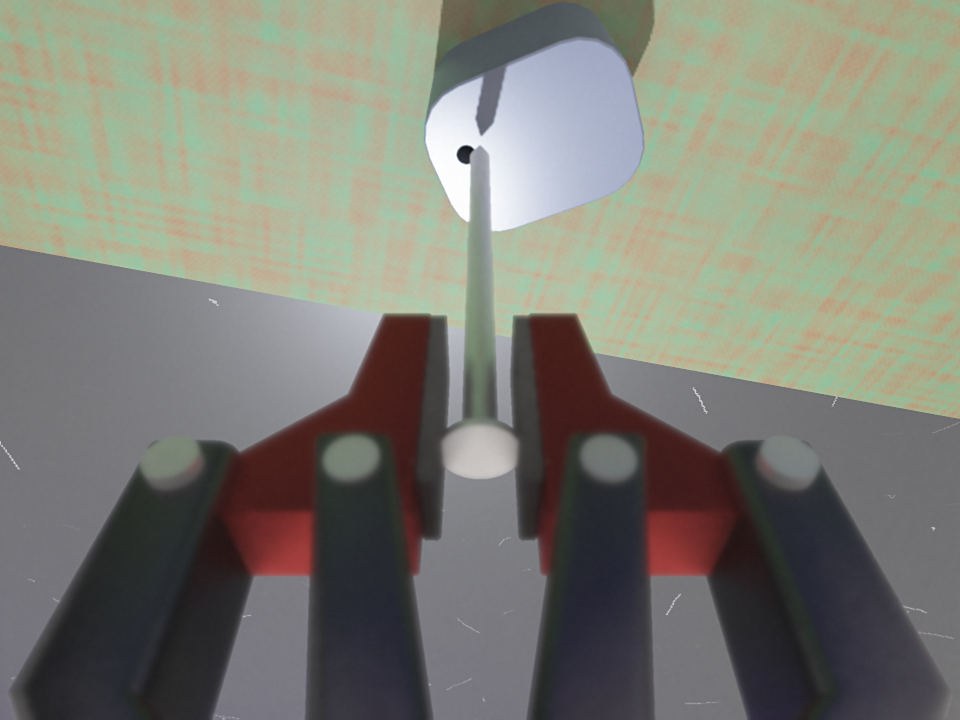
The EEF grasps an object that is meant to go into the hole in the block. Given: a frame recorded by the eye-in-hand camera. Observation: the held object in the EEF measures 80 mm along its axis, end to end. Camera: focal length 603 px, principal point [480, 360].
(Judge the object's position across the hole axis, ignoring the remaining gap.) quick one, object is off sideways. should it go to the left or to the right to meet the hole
to the left
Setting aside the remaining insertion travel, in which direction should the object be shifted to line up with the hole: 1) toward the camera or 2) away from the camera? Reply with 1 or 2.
2
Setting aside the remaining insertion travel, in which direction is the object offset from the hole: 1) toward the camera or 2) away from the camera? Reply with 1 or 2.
1
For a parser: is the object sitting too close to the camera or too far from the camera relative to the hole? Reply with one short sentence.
It is too close to the camera.
